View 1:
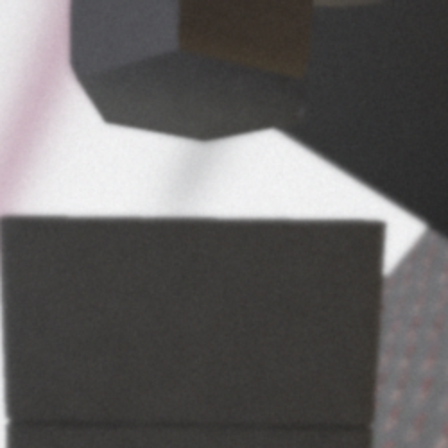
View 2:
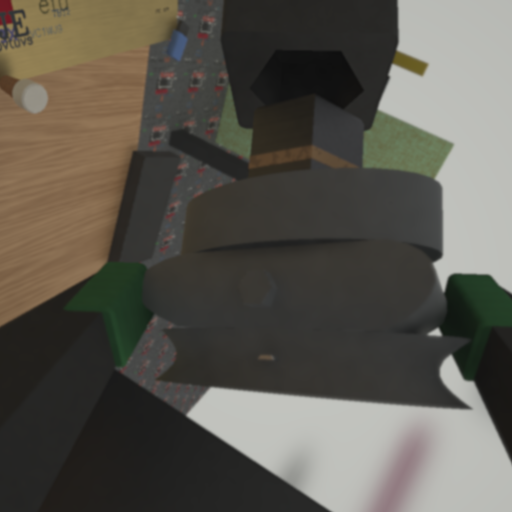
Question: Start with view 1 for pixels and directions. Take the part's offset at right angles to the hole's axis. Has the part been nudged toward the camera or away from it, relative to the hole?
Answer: Toward it
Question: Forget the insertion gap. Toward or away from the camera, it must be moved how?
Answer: Away from the camera
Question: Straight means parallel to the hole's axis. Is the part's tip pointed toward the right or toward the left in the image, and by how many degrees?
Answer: Toward the left, 2°
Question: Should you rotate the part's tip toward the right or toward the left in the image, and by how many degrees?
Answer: Toward the right, 2°
